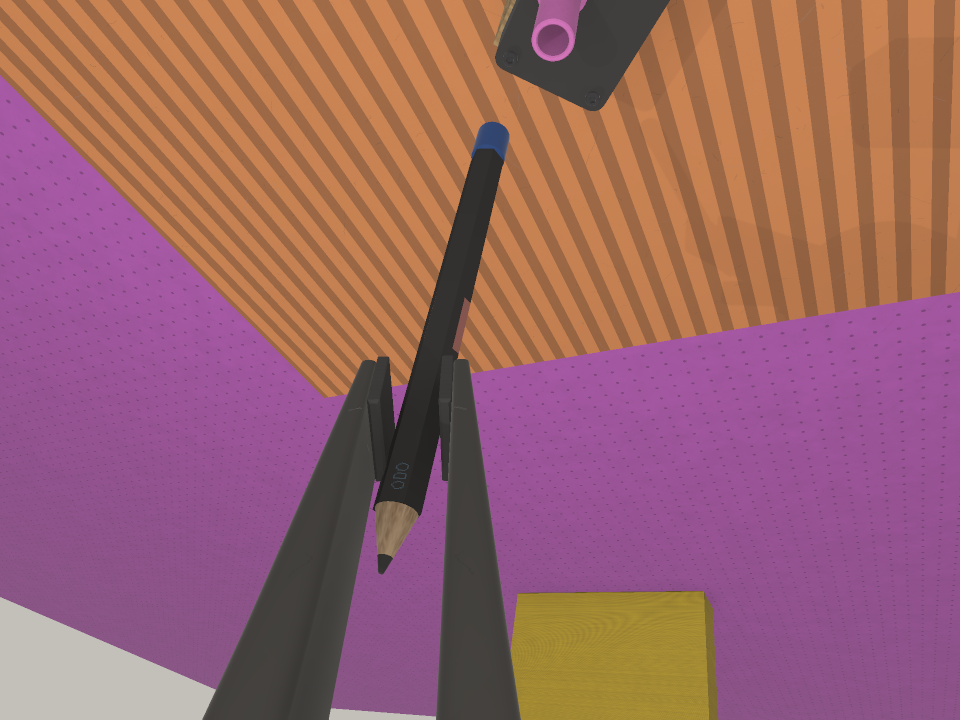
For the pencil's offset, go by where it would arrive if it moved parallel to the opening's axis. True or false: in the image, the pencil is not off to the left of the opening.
False
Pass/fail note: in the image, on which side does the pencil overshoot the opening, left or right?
Left
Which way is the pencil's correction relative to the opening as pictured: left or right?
Right
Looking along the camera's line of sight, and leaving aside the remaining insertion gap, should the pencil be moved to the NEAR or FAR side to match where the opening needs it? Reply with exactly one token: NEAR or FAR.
NEAR
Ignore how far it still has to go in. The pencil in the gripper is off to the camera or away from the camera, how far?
Away from the camera, 9.0 mm.
